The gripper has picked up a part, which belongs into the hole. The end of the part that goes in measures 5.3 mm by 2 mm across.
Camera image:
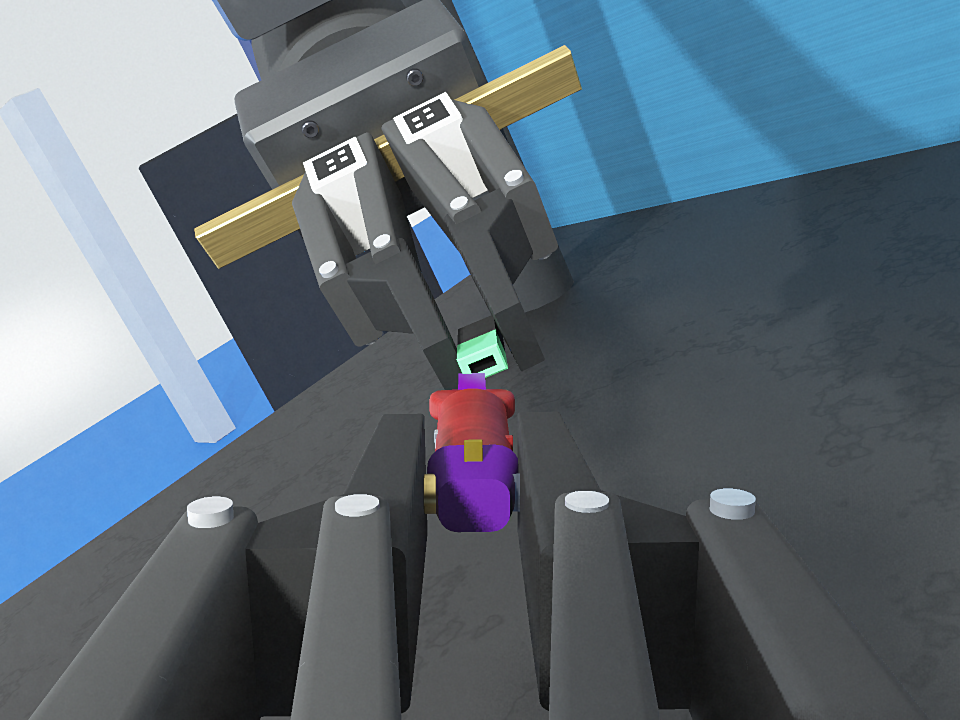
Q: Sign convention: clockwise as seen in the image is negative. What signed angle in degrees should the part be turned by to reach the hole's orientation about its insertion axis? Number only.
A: 22
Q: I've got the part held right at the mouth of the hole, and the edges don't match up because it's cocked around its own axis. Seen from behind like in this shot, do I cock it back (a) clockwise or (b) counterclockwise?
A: b
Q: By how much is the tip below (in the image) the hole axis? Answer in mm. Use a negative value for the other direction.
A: -0.5
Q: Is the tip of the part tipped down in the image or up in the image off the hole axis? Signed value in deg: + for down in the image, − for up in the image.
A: 0
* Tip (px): (471, 377)
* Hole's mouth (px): (482, 364)
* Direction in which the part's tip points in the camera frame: [-0.01, -0.25, 0.97]
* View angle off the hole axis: 15°
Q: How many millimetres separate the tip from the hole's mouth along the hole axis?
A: Hard to tell from nearly end-on: probably 0 to 20 mm. A side view would settle it.
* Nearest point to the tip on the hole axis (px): (483, 379)
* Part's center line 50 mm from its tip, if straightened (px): (473, 466)
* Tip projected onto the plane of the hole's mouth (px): (471, 362)
